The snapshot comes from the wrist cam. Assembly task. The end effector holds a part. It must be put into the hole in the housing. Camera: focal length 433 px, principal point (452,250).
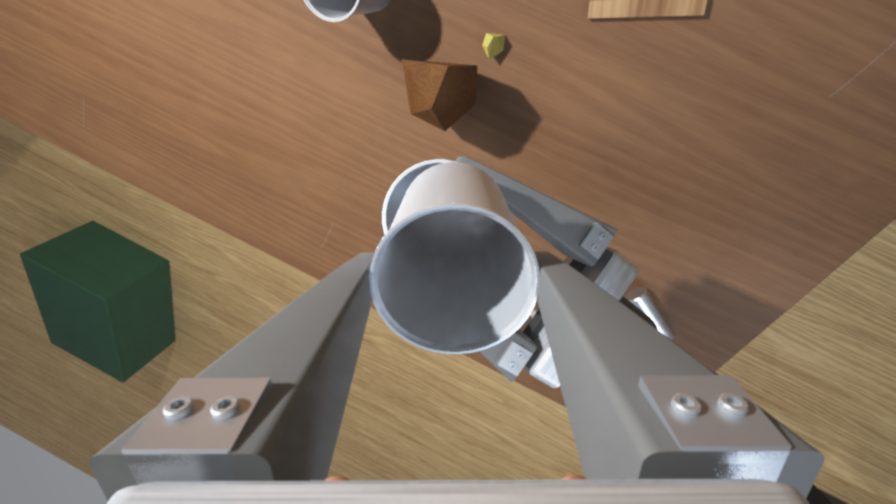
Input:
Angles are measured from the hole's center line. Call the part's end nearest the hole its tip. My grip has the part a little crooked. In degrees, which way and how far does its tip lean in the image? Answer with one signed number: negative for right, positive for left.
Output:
-8.2°
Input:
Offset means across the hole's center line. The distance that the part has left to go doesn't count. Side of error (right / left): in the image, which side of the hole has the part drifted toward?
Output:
Right
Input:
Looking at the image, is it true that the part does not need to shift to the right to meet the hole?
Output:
Yes
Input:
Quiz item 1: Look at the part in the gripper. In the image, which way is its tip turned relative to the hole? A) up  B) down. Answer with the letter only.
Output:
A
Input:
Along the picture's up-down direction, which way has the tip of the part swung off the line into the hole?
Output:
Upward
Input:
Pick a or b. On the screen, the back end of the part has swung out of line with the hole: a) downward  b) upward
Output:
a
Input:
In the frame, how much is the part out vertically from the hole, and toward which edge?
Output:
2.9 mm, toward the top edge
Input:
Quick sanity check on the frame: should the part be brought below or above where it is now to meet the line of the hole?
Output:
Below
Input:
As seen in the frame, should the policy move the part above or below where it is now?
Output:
Below
